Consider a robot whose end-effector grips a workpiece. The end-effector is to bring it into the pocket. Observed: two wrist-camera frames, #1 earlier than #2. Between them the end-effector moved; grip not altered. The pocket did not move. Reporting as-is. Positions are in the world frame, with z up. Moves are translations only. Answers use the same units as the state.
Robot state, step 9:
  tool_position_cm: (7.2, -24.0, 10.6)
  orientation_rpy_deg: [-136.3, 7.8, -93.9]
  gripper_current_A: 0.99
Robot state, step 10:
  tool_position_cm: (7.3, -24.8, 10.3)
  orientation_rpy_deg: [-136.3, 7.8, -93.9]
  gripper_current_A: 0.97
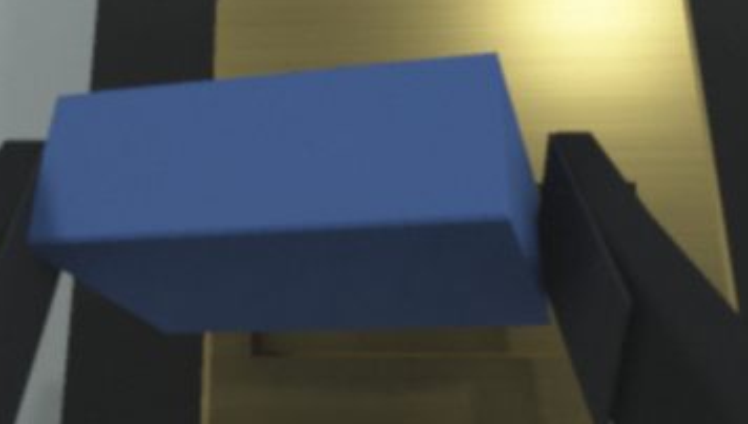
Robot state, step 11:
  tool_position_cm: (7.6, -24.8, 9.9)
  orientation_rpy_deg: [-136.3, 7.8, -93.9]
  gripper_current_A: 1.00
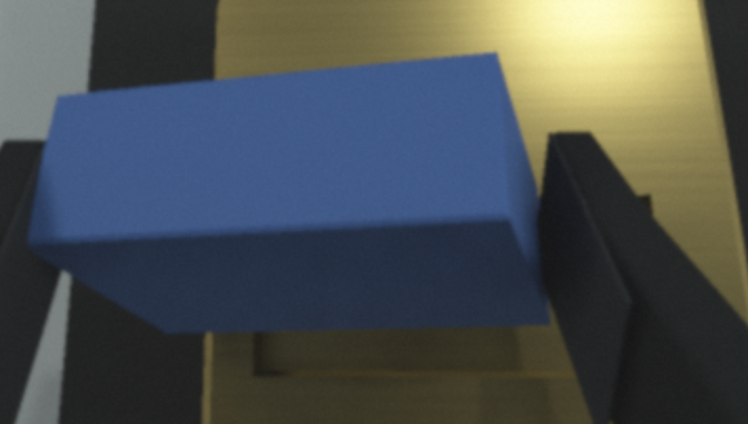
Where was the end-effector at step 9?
(7.2, -24.0, 10.6)
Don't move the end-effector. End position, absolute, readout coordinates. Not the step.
(7.6, -24.8, 9.9)
